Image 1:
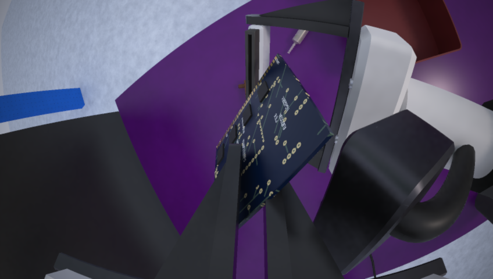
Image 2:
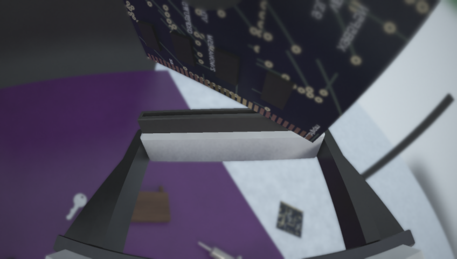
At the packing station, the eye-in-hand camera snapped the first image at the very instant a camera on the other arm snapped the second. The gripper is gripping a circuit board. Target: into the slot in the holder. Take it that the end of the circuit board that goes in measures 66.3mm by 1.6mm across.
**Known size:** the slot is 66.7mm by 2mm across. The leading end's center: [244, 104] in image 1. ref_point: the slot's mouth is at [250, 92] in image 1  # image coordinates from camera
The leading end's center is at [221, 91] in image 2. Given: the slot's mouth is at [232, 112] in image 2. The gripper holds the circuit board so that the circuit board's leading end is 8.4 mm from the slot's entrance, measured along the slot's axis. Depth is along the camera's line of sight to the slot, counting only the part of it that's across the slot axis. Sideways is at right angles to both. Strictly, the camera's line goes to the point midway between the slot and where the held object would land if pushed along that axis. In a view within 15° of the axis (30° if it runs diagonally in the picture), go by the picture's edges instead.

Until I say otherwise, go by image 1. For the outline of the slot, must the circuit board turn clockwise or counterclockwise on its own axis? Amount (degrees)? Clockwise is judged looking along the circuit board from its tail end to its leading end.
counterclockwise, 31°
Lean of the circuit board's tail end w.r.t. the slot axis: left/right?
right
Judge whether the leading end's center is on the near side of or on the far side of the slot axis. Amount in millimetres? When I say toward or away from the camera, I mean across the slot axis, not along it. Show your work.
Image 1: leading end at [244, 104], slot at [250, 92]
Image 2: leading end at [221, 91], slot at [232, 112]
Let g be the gap along the axis, d the offset away from image 1's camera, and s the offset to the right in image 1
s ≈ 2.0 mm
In image 1 it looks 6.9 mm out along the axis: 0.56 g + 0.83 d - 0.01 s = 6.9
In image 2 it looks 6.6 mm out along the axis: 0.8 g + 0.34 d - 0.5 s = 6.6
Solving: g = 8.4 mm, d = 2.7 mm
Answer: far side, 2.7 mm
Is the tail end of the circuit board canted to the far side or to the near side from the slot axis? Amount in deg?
near side, 16°
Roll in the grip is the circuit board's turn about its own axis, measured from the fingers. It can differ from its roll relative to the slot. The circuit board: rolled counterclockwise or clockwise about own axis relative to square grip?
clockwise
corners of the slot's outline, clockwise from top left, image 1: [247, 35], [251, 36], [251, 138], [248, 137]
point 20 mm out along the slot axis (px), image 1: [235, 110]
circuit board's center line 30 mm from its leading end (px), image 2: [217, 15]
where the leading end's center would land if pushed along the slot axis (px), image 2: [222, 112]
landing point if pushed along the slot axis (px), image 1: [250, 98]
